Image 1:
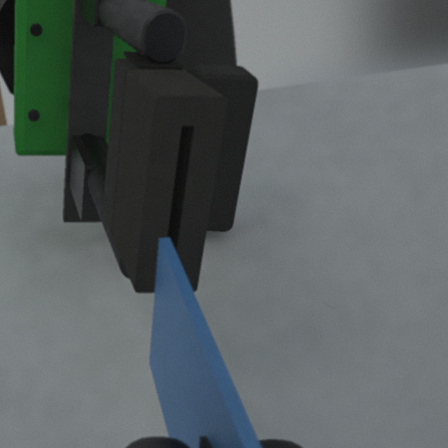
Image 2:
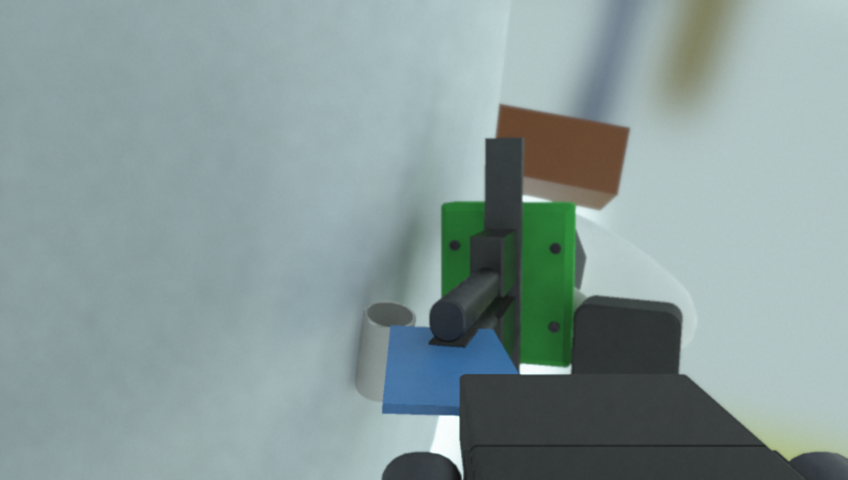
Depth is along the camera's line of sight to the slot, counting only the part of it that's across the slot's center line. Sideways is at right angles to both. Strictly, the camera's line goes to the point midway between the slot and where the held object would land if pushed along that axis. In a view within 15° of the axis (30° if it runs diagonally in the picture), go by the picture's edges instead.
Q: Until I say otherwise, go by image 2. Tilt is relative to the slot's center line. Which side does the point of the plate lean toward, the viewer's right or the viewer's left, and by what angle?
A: The viewer's right, 3°
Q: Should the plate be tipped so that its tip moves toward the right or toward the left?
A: Its tip should move toward the left.
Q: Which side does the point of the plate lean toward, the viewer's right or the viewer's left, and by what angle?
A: The viewer's right, 3°
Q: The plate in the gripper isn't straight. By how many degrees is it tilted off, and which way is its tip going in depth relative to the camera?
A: 3°, tip toward the camera
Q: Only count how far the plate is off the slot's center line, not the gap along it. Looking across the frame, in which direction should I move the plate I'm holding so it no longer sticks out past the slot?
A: To the right.
